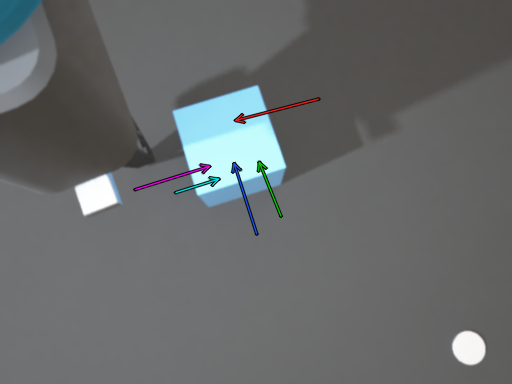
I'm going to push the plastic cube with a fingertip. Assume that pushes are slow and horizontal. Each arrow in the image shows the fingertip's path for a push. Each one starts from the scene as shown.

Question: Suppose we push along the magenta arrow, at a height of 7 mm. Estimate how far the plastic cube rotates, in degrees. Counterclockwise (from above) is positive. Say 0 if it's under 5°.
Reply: 0

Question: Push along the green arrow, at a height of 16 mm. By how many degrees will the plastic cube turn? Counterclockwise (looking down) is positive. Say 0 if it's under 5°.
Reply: 20

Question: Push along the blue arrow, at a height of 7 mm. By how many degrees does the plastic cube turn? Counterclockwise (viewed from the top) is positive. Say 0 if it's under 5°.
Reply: 0
